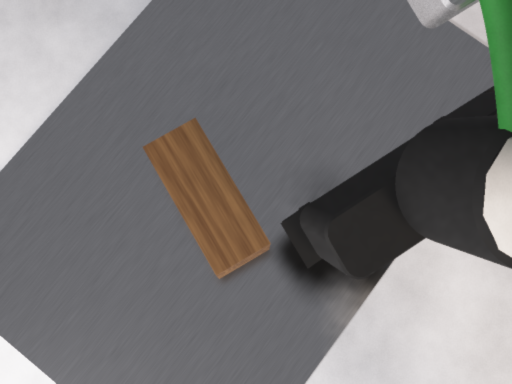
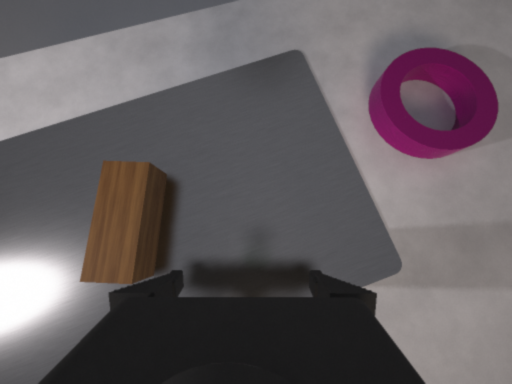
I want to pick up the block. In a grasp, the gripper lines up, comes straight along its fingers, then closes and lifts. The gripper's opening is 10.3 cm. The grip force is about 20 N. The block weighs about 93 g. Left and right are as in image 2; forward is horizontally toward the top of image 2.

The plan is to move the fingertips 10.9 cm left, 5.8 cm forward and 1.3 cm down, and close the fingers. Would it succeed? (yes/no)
yes
